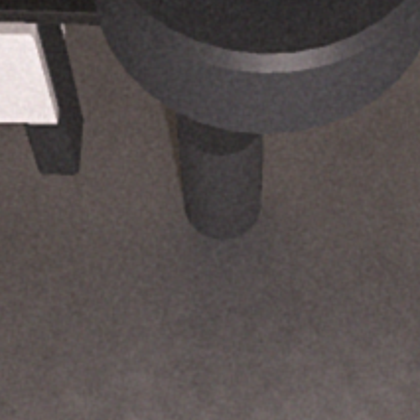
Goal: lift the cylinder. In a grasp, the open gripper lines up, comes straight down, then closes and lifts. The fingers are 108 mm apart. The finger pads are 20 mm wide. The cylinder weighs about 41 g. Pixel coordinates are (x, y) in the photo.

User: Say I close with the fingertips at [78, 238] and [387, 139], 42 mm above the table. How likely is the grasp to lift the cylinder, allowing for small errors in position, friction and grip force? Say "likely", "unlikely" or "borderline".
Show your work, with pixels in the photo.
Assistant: Way in: clear.
The fingers overlap it by 34 mm from their tips.
Width at the pads: 26 mm
Once gripped, the pads press on it about 10° from head-on.
Weight: about 41 g
Center of mass: [221, 162], 9 mm horizontally from the middle of where it's gripped
The pads can hold that.
Answer: likely
